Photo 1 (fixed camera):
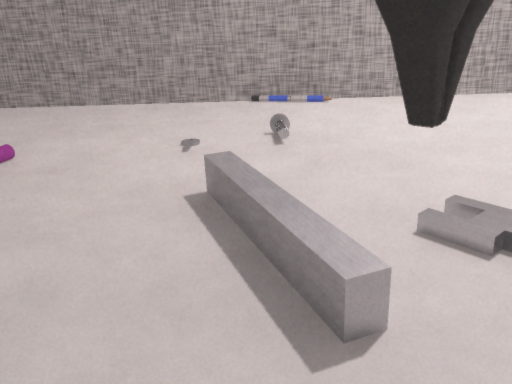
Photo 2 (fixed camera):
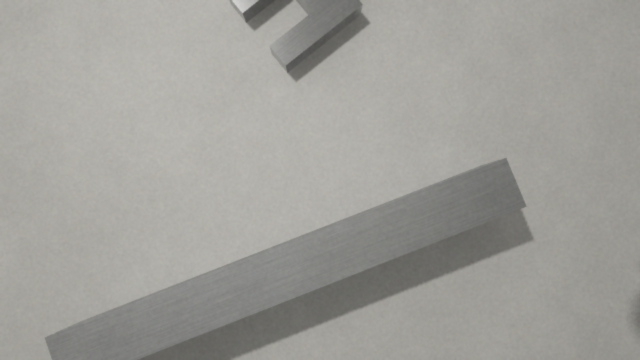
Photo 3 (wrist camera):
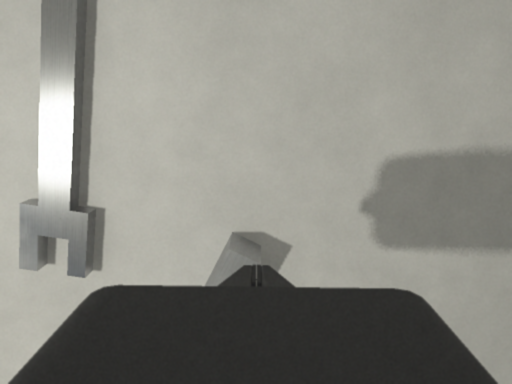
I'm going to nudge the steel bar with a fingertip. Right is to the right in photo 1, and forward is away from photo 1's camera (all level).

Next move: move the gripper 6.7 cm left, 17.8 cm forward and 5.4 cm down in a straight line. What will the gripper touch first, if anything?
Nothing
